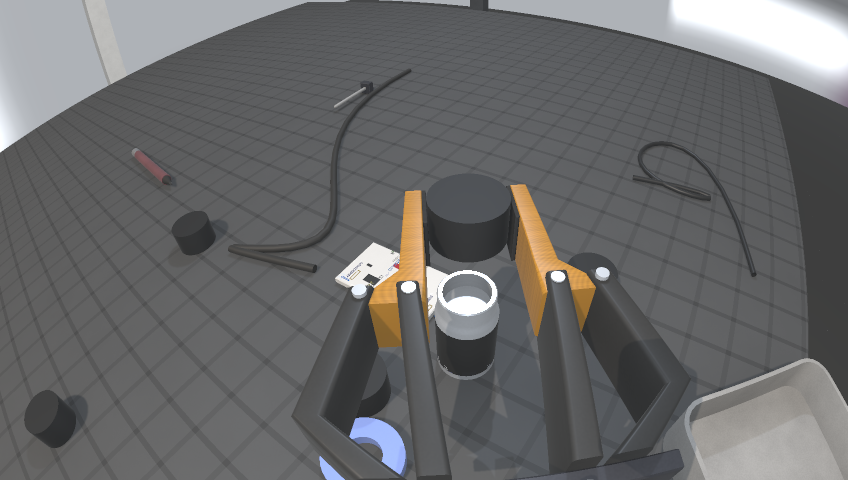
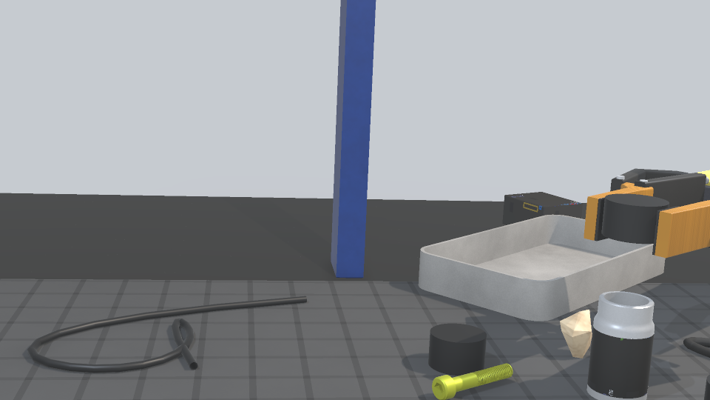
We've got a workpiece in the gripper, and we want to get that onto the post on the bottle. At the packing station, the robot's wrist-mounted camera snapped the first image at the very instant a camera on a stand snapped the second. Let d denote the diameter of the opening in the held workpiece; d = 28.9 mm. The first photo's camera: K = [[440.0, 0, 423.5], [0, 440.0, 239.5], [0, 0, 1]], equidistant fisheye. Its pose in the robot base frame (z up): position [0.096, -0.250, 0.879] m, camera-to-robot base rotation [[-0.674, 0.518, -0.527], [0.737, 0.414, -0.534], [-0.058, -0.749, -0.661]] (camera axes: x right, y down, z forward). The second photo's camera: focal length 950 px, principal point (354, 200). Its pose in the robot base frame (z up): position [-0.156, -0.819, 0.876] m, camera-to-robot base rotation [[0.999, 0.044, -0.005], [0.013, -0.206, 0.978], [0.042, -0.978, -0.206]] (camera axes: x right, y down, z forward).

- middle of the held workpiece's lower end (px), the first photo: (468, 235)
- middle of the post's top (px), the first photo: (467, 291)
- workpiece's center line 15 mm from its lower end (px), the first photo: (468, 205)
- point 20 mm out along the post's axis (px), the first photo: (467, 260)
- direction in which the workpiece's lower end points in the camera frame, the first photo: [0.06, 0.75, 0.66]
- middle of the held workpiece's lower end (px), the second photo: (633, 236)
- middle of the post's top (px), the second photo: (626, 298)
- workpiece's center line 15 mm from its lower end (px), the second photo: (636, 208)
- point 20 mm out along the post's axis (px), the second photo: (630, 262)
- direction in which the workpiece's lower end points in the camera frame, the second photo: [-0.04, 0.98, 0.21]
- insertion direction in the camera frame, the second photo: [-0.04, 0.98, 0.21]
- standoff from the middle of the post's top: 34.4 mm
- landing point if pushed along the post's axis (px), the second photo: (626, 298)
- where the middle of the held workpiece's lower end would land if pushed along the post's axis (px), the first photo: (467, 291)
